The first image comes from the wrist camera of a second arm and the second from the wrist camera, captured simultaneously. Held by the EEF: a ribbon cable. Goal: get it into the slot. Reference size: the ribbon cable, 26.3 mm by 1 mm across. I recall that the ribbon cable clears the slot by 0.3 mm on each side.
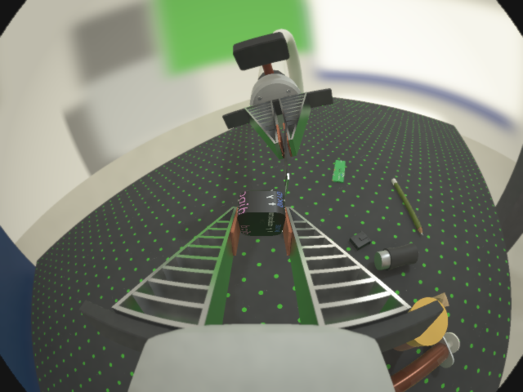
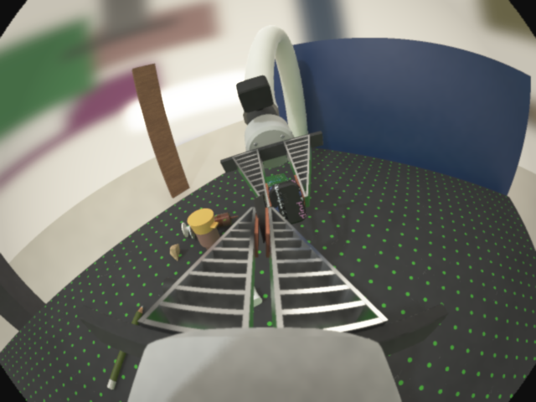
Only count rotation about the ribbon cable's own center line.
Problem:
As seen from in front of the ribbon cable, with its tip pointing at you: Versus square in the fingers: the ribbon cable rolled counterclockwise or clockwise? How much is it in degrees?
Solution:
clockwise, 13 degrees
